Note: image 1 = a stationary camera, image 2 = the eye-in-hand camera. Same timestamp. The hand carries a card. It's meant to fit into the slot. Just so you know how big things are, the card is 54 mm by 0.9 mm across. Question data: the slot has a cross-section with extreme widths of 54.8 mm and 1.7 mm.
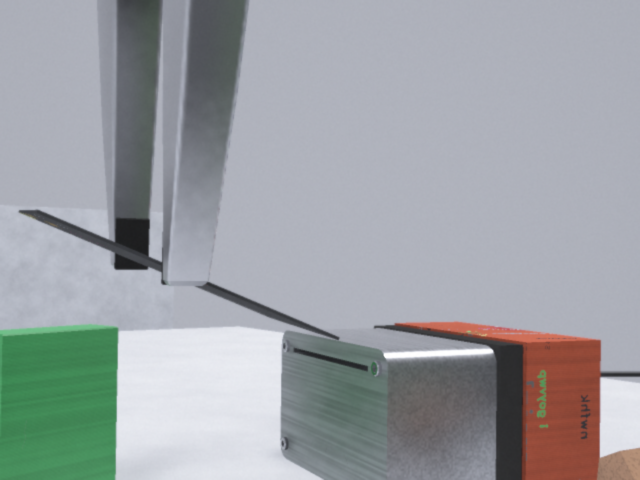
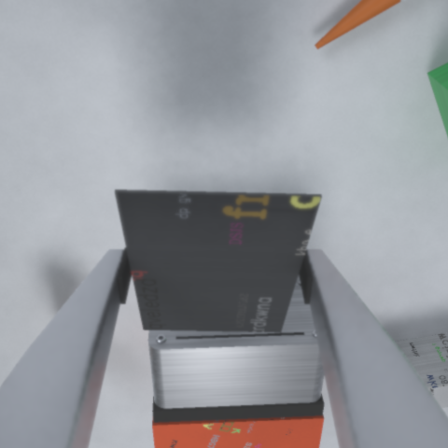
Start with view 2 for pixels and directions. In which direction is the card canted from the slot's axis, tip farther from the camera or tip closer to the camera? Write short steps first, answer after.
If it were straight, the card would be seen about 46° from end-on
It's seen about 24° from end-on
Its back end leans 46 - 24 = 22° closer to the camera, so its tip points farther from the camera
Answer: Farther
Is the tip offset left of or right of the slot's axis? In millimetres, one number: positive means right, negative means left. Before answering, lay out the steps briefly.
Tip at (212, 330), slot at (240, 335)
Gap along the axis ≈ 14.5 mm
Pushed straight in, it lands at (212, 356)
Its miss has a component of 27.7 px left
Scale that way ≈ 2.4 px/mm
Offset = 27.7 / 2.4 = 11.5 mm
Answer: -11.5
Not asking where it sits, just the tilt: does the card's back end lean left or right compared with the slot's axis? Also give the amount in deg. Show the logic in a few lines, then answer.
Tip at (212, 330)
50 mm back along its center line: (215, 264)
If it were straight, that would be at (211, 222)
The difference has a component of 5.7 px right
At about 3.05 px/mm, that's 5.7 / 3.05 = 1.9 mm
Its back end leans asin(1.9 / 50) = 2° that way, so its tip points left
Answer: Right, 2 degrees
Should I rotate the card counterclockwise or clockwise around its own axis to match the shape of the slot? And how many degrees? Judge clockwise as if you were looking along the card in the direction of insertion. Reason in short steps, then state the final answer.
Across its tip, its midline runs from (146, 329) to (277, 331)
Matched to the slot, that would run from (146, 332) to (277, 328)
So it's rolled about 3° clockwise
Answer: Counterclockwise, 3 degrees
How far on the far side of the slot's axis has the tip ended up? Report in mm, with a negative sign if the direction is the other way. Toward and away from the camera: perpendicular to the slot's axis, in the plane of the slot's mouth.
-12.2
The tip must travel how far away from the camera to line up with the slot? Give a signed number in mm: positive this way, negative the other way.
+12.2
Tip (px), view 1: (302, 326)
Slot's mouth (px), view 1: (327, 358)
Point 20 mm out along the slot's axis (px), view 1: (269, 360)
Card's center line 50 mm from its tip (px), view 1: (150, 263)
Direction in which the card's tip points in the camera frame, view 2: [-0.03, 0.56, 0.83]
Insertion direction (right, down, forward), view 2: [0.00, 0.83, 0.56]
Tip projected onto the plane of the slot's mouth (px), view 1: (345, 326)
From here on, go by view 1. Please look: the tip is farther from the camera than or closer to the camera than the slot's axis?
Closer
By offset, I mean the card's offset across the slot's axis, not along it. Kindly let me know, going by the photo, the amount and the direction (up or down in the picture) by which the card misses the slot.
Up, 10.0 mm
